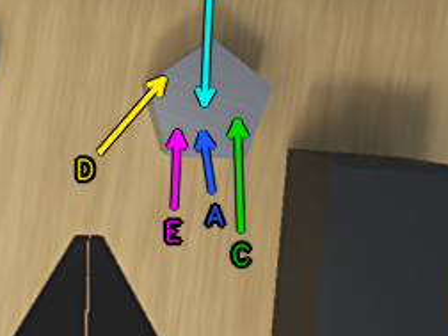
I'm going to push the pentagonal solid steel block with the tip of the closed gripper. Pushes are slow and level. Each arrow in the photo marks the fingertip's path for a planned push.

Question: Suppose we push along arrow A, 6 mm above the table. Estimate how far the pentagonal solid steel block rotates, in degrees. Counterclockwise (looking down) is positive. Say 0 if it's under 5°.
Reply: 0
